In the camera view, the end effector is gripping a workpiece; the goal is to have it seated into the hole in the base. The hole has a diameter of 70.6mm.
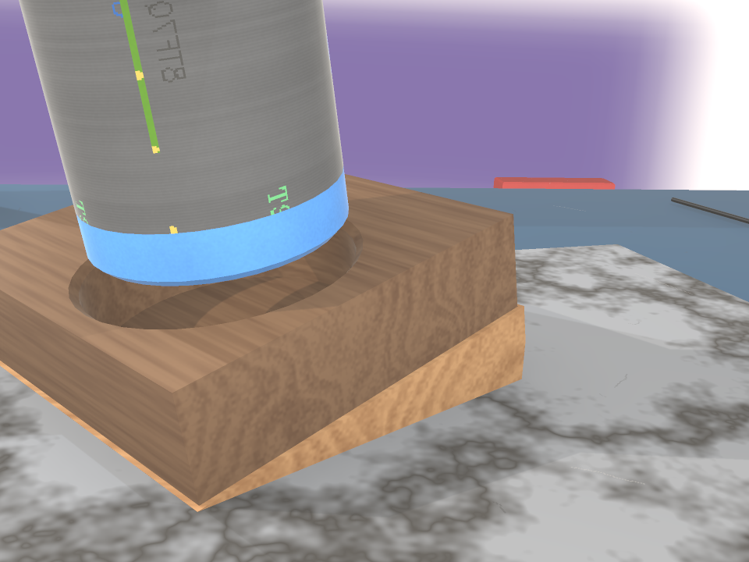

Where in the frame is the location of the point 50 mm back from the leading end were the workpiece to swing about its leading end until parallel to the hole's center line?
(181,28)
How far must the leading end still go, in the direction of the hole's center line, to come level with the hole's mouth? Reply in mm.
7 mm
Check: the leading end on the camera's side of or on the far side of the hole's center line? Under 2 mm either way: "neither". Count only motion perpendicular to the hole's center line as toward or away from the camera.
neither
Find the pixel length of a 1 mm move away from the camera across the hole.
1.5
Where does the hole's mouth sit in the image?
(218,258)
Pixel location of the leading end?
(221,231)
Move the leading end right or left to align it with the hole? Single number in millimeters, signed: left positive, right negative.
2
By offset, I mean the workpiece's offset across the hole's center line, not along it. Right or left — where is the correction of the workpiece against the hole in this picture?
Left
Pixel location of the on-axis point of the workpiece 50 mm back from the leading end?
(181,28)
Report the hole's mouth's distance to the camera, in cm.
23.3 cm
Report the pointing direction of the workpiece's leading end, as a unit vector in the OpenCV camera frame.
[0.11, 0.90, 0.43]
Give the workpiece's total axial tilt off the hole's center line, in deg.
0.0 degrees
